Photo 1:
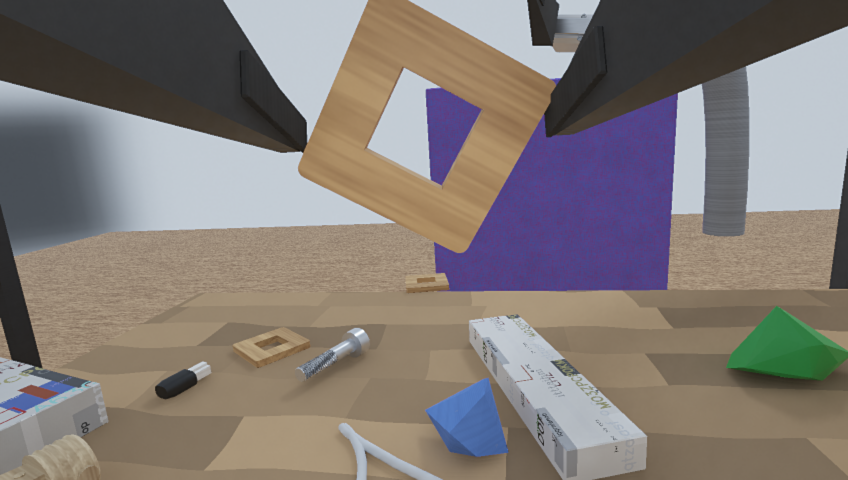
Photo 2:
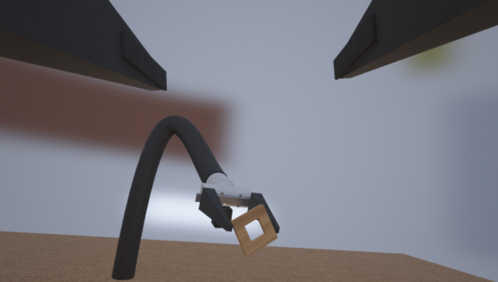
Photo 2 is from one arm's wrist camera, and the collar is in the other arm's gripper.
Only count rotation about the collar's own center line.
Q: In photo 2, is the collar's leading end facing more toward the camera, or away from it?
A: toward
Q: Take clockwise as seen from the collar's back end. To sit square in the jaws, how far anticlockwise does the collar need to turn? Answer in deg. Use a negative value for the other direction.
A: +30
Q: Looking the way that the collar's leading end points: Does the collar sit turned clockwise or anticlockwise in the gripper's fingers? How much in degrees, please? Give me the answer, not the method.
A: clockwise, 30°
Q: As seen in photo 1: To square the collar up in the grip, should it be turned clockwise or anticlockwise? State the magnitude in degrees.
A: anticlockwise, 30°
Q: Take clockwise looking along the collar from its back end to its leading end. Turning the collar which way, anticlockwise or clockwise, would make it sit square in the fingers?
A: anticlockwise
